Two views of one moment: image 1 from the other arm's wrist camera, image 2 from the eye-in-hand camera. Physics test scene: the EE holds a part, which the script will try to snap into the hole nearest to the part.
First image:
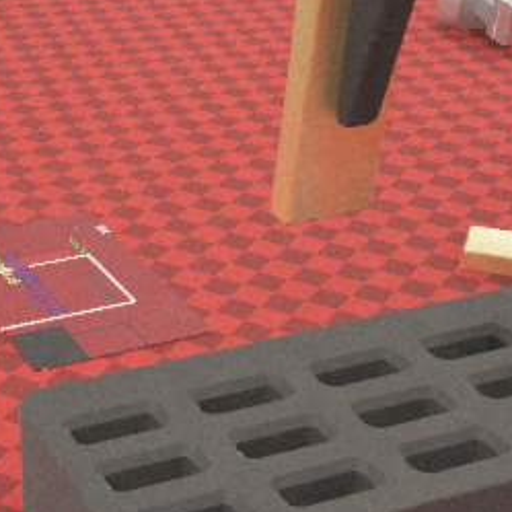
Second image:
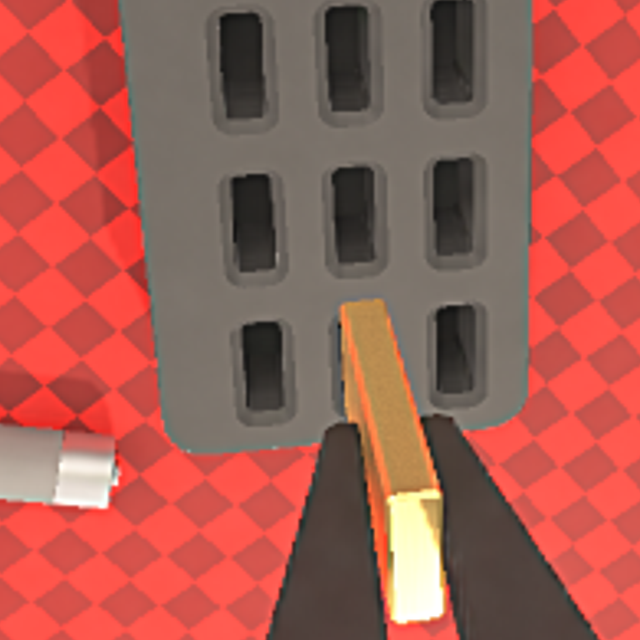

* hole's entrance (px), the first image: (282, 435)
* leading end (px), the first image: (320, 211)
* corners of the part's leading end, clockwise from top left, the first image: (272, 213), (352, 197), (367, 208), (286, 225)
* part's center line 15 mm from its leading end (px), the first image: (333, 129)
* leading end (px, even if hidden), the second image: (364, 354)
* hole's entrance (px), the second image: (355, 220)
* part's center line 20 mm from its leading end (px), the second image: (387, 443)
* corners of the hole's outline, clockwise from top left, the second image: (332, 173), (374, 169), (378, 267), (336, 270)
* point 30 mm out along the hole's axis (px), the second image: (375, 313)
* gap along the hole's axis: 45.8 mm
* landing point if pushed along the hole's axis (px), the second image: (335, 204)
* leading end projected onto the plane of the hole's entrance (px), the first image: (289, 423)
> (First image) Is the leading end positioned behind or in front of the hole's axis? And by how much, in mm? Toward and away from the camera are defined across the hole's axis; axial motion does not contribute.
behind, 4.8 mm
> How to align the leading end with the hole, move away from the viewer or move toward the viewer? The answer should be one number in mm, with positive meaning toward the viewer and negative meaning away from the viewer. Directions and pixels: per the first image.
4.8
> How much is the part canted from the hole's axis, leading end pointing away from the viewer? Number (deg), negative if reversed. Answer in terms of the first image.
2
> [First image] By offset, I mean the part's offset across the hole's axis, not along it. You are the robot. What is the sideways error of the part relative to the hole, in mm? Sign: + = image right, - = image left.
+0.9 mm
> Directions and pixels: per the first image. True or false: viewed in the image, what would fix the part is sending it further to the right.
False
